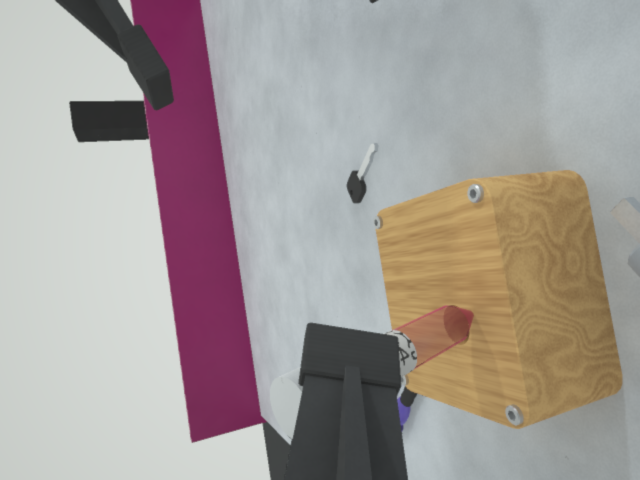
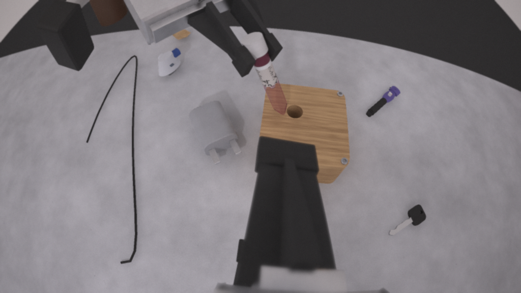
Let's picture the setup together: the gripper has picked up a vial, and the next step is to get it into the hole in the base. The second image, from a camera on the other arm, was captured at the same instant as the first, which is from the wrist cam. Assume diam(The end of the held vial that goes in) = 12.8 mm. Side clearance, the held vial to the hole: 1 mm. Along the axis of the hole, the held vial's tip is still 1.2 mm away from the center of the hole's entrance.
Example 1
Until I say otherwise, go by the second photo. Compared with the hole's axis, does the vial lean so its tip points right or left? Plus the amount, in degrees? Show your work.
Tip at [283, 113]
50 mm back along its center line: [266, 71]
If it were straight, that would be at [288, 74]
The difference has a component of 23.1 px left
At about 1.35 px/mm, that's 23.1 / 1.35 = 17.1 mm
Its rear end leans asin(17.1 / 50) = 20° that way, so its tip points right
Answer: Right, 20°
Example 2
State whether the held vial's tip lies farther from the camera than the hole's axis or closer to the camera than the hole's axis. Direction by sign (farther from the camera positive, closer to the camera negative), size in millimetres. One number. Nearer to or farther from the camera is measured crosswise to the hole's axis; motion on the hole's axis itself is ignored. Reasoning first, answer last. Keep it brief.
The second photo: tip at [283, 113], hole at [294, 111]
The first photo: tip at [469, 314], hole at [456, 324]
Let g be the gap along the axis, d the offset away from the second photo's camera, and s the offset to the right in the second photo
s ≈ -10.0 mm
In the second photo it looks -3.9 mm out along the axis: 0.59 g + 0.81 d + 0.03 s = -3.9
In the first photo it looks -2.3 mm across the axis (down is positive): 0.96 d - 0.28 s = -2.3
Solving: g = 1.2 mm, d = -5.3 mm
Answer: -5.3
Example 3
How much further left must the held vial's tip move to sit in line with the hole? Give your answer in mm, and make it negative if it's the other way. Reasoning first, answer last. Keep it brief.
Tip at [283, 113], hole at [294, 111]
Gap along the axis ≈ 1.2 mm
Pushed straight in, it lands at [283, 114]
Its miss has a component of 11.0 px left
Scale that way ≈ 1.1 px/mm
Offset = 11.0 / 1.1 = 10.0 mm
Answer: -10.0
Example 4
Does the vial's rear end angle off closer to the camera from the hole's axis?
No
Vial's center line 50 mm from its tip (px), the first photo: [376, 363]
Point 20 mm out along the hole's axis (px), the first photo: [410, 335]
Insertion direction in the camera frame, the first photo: [0.92, -0.12, 0.38]
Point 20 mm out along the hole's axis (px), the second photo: [297, 97]
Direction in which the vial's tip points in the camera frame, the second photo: [0.33, 0.54, 0.77]
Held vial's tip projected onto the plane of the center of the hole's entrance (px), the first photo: [472, 313]
